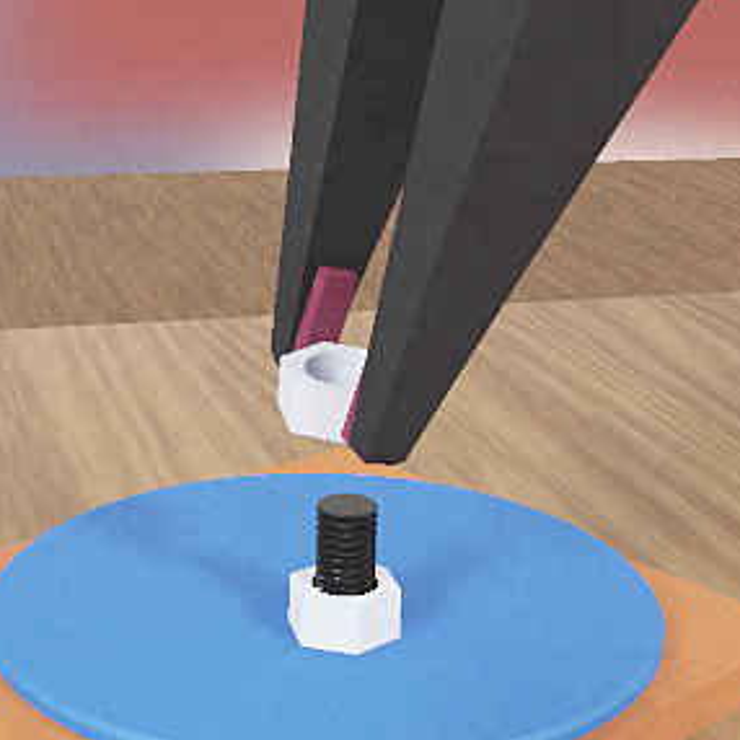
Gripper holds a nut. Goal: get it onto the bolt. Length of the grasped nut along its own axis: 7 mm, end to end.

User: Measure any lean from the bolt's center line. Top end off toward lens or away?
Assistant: toward

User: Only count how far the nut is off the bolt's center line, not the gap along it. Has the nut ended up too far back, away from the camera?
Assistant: Yes

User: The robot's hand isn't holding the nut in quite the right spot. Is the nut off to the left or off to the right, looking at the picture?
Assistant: It's off to the left.

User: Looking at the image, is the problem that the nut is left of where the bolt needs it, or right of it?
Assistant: It's left of it.

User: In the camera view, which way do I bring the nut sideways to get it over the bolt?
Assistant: To the right

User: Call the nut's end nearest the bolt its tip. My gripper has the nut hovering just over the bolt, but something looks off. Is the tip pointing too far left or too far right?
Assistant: Too far left.

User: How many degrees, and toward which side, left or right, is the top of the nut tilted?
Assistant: 3 degrees, right
